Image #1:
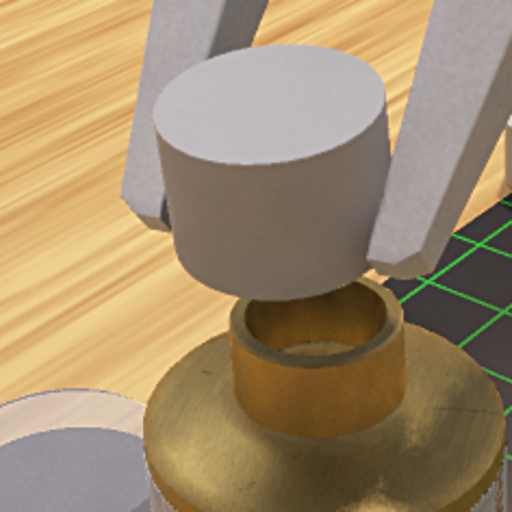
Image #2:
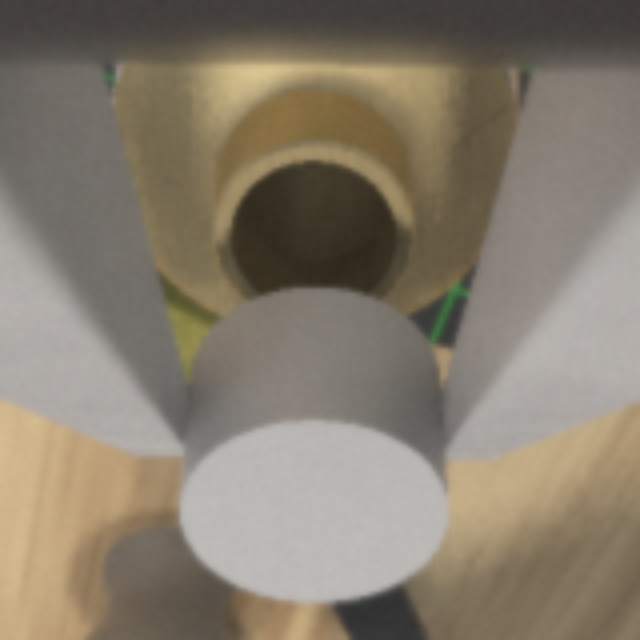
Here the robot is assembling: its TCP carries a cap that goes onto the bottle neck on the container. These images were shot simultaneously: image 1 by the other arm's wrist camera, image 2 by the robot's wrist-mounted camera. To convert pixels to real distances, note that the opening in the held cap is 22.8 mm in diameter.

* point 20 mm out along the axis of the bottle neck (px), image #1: (306, 169)
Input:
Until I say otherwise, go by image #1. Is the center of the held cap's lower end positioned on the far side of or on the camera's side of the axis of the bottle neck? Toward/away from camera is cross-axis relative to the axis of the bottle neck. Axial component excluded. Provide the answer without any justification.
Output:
camera's side
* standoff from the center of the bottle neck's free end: 15.3 mm
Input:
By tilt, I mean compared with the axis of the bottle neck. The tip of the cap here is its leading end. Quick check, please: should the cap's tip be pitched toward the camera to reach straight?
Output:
Yes
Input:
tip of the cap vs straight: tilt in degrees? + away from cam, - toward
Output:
+5°
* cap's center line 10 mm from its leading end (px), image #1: (275, 159)
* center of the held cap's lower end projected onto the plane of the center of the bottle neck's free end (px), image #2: (315, 298)
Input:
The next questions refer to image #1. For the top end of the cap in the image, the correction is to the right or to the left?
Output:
right
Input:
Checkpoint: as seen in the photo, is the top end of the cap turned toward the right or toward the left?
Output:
left
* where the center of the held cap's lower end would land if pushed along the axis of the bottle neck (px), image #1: (292, 345)
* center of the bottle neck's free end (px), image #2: (313, 239)
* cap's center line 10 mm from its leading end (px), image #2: (314, 459)
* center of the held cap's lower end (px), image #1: (285, 232)
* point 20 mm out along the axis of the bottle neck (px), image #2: (313, 358)
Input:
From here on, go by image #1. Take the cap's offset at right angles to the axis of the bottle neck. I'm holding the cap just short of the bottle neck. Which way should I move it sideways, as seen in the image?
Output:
Right.
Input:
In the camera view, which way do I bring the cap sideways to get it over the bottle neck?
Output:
To the right
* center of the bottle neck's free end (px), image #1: (315, 313)
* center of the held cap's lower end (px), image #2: (315, 387)
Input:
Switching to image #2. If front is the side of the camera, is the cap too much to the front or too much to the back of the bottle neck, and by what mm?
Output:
Too much to the back, 7.0 mm.
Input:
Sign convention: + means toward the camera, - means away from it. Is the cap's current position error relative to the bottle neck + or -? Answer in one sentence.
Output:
The error is -.
